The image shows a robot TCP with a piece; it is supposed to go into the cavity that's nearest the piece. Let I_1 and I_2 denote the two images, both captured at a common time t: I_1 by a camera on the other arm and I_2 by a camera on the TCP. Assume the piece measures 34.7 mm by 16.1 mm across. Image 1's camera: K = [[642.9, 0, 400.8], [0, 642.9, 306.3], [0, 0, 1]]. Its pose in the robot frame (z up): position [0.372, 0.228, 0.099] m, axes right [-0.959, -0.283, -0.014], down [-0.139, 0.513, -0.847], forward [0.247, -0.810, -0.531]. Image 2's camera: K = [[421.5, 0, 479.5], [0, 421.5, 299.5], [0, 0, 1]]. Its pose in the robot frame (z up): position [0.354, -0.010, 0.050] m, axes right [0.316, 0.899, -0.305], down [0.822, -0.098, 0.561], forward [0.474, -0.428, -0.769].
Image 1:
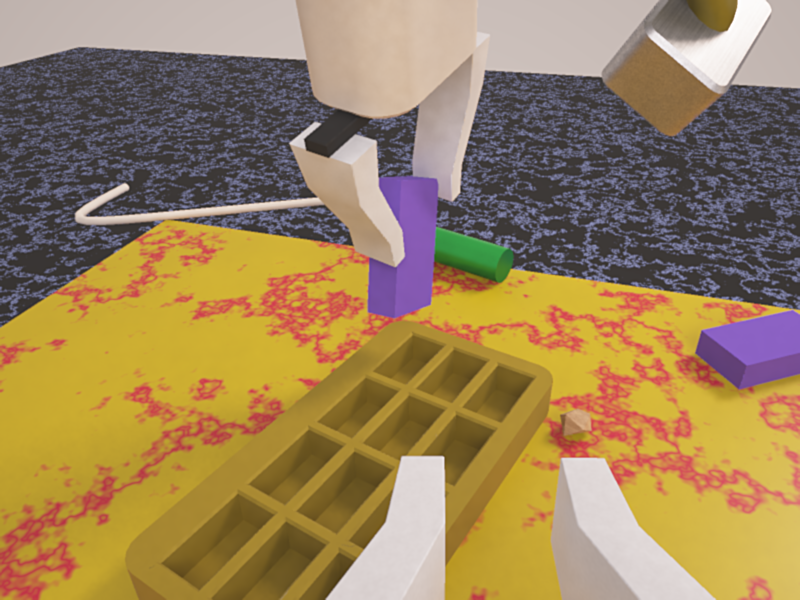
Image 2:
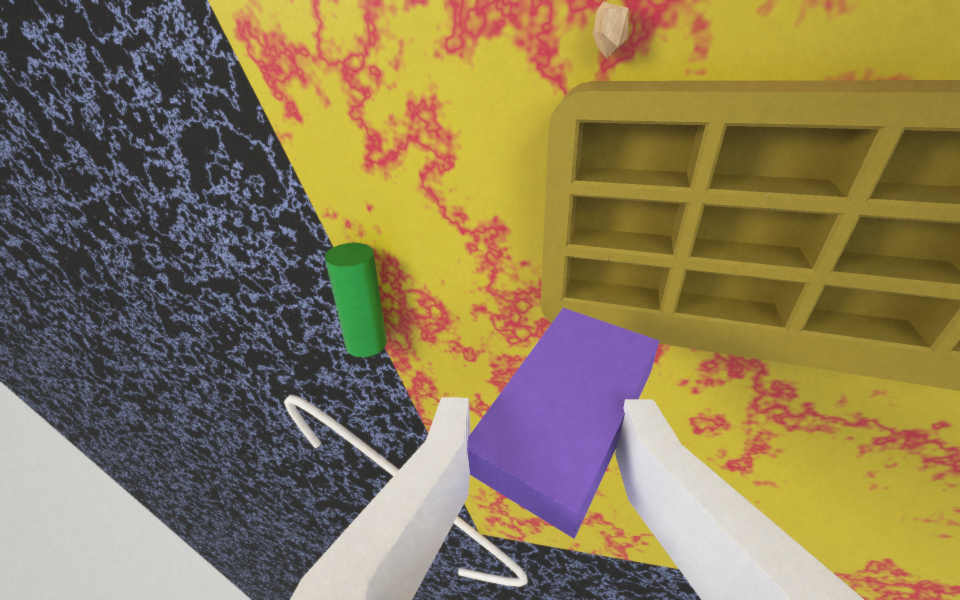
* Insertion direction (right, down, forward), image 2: [0.30, -0.56, 0.77]
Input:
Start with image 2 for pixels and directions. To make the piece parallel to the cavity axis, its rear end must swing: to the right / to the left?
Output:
Right
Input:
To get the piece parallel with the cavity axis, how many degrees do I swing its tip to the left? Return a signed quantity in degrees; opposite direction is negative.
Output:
+16.7
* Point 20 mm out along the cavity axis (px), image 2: (610, 314)
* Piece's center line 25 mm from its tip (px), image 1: (402, 259)
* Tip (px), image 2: (606, 338)
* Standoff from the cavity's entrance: 28.2 mm
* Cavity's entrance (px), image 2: (613, 285)
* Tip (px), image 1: (400, 308)
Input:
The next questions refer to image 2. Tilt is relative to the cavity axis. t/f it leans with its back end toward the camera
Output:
false
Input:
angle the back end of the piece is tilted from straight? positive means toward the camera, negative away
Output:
-6.0°
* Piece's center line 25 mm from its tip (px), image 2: (577, 387)
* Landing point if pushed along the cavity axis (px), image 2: (611, 295)
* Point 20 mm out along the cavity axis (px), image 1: (408, 325)
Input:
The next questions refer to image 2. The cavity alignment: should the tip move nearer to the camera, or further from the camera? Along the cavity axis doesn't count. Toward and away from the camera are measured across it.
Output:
Nearer
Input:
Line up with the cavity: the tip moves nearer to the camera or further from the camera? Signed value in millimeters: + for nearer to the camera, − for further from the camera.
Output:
+5.3
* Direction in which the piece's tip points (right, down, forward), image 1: [-0.05, 0.97, 0.26]
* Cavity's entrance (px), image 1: (409, 356)
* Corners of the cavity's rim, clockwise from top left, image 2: (567, 258), (670, 269), (659, 311), (564, 298)
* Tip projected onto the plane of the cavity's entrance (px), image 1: (400, 353)
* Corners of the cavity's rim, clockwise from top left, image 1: (372, 369), (412, 333), (444, 344), (405, 382)
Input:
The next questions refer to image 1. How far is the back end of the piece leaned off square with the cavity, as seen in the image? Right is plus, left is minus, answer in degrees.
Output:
3.6°
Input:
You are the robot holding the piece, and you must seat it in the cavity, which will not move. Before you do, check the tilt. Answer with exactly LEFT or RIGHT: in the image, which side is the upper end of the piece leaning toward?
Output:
RIGHT
